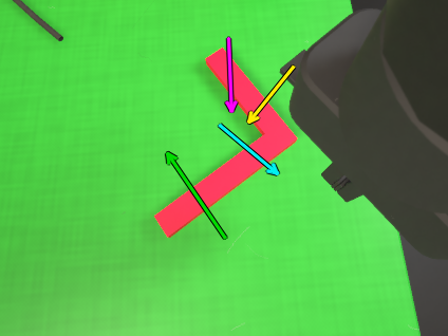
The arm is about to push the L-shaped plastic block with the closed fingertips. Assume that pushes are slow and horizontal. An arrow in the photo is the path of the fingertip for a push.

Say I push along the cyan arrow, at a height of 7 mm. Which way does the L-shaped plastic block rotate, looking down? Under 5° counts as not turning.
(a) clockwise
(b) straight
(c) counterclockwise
b
